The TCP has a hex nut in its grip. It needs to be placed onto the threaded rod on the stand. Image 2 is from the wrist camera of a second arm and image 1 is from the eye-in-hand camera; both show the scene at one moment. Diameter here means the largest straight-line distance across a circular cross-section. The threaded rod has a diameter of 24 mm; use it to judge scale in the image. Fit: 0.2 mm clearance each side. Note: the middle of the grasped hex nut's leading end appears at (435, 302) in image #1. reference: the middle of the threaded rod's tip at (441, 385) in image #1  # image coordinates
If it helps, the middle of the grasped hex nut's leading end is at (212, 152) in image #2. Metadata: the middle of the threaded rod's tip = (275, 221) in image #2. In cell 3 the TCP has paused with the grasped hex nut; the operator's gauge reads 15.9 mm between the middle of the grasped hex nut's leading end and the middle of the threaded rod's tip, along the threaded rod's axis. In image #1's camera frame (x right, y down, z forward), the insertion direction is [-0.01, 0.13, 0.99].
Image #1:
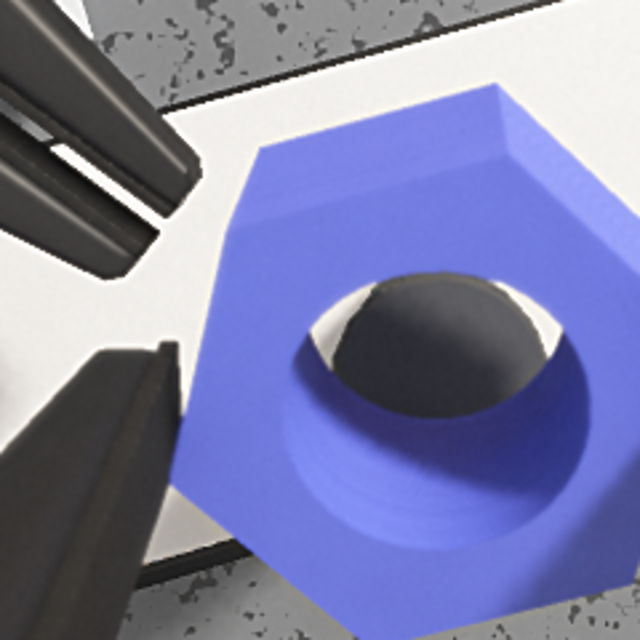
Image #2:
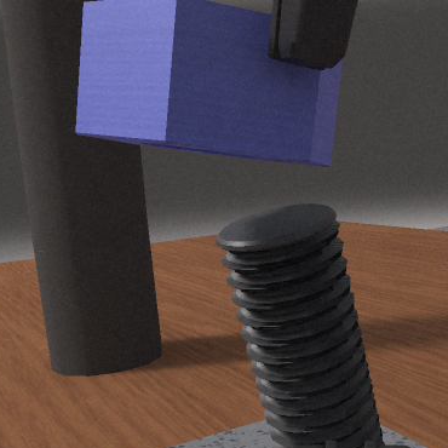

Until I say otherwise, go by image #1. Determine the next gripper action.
Tilt the hex nut's back end 22° toward the top of the picture, pivoting on its leading end. Shift the hex nut 1 mm to the right and 9 mm toward the bottom of the picture. Then slide it straight on.
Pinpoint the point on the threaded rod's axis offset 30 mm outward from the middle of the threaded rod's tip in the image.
(448, 428)
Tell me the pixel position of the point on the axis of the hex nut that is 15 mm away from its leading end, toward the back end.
(436, 380)
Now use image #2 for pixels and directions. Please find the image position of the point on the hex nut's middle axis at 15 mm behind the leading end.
(220, 63)
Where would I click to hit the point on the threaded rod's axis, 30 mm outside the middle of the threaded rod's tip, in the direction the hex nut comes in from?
(236, 58)
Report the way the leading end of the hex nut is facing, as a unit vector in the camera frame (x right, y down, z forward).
[-0.12, 0.98, 0.15]
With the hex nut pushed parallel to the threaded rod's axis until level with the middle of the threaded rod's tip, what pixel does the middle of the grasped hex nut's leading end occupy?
(235, 238)
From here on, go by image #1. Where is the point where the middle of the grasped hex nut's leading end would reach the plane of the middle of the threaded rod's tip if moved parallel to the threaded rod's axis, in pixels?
(433, 294)
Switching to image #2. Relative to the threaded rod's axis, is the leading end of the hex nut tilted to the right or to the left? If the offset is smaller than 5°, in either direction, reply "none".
Left
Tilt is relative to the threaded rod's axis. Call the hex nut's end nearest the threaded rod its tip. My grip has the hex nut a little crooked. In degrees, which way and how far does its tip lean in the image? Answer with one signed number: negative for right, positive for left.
20°
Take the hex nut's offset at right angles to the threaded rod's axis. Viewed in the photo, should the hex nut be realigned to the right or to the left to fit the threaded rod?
Right
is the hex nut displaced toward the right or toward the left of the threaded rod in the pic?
toward the left
